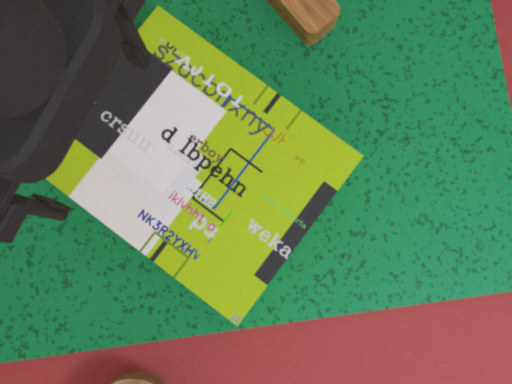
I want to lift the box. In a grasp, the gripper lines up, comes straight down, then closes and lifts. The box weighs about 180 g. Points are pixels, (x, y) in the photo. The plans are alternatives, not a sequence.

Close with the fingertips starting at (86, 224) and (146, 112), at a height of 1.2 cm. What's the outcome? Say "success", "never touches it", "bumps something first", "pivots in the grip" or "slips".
bumps something first

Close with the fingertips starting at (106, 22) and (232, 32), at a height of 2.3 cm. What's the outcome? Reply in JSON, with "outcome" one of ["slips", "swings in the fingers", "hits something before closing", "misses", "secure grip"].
{"outcome": "slips"}
